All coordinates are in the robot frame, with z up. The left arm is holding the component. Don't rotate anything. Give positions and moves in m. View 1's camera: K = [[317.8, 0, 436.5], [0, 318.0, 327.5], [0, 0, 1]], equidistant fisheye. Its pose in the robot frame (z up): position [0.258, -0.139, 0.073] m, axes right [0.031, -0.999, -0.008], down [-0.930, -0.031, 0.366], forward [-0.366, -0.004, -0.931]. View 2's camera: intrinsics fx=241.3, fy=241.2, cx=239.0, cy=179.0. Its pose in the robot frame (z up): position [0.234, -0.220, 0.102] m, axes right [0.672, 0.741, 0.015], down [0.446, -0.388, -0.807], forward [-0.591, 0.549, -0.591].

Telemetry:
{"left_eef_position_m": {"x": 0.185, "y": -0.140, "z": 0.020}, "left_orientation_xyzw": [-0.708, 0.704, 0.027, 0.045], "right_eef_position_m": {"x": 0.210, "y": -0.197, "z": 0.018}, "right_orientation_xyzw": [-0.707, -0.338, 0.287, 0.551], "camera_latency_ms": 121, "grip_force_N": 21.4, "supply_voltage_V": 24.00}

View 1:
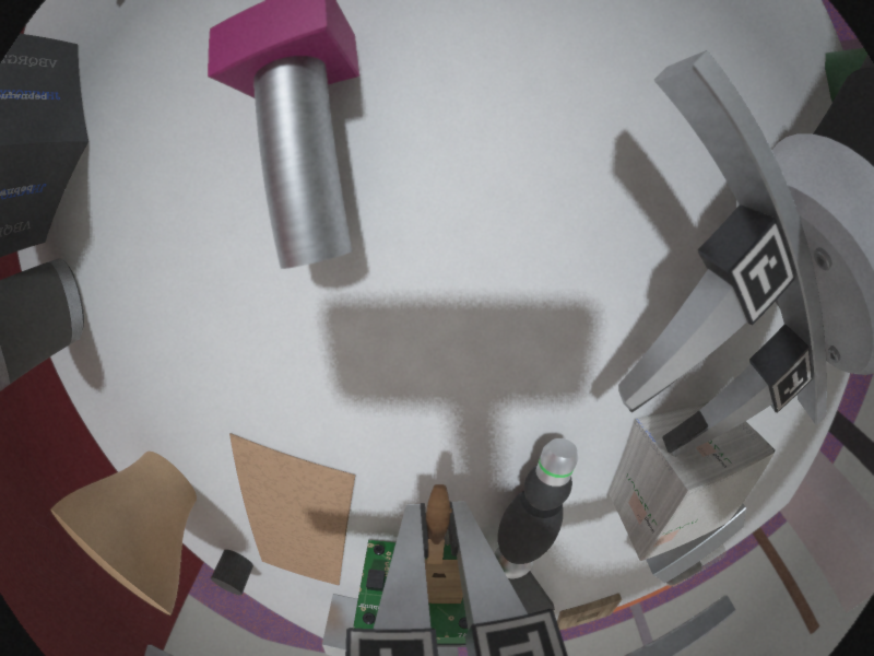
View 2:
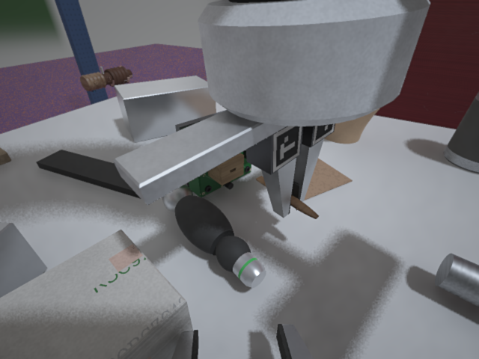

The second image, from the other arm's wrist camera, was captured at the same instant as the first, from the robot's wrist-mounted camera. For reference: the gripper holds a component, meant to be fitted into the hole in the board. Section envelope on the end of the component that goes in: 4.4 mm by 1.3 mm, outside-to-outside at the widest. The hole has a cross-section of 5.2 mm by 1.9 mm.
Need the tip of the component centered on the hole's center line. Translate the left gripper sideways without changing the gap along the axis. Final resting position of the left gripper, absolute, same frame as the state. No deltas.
{"x": 0.185, "y": -0.142, "z": 0.016}
